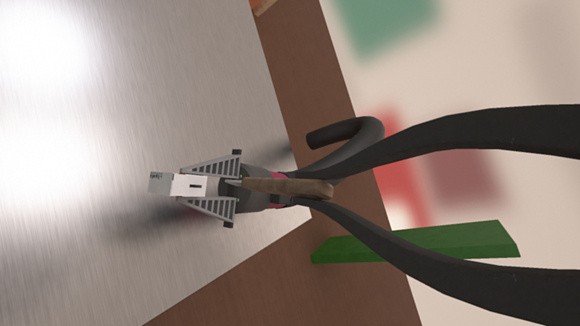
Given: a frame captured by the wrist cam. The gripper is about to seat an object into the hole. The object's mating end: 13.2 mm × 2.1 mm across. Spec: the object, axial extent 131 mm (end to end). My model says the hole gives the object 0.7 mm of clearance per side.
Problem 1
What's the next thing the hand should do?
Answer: Tilt the object's back end 13° further from the camera, pivoting on its tip. Turn it 15° anticlockwise, as seen from its back end. Shift the object 0.008 m toward the bottom of the picture and 0.004 m nearer to the camera. Then slide it straight in.

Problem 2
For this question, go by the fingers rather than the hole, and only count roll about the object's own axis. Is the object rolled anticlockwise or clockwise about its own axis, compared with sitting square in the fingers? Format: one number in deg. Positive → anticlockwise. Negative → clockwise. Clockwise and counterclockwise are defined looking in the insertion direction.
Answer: -15
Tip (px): (227, 182)
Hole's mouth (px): (195, 186)
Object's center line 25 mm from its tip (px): (239, 183)
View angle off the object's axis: 24°
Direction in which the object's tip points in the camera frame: [-0.63, 0.03, 0.77]
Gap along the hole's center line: 0.050 m
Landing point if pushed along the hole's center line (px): (200, 179)
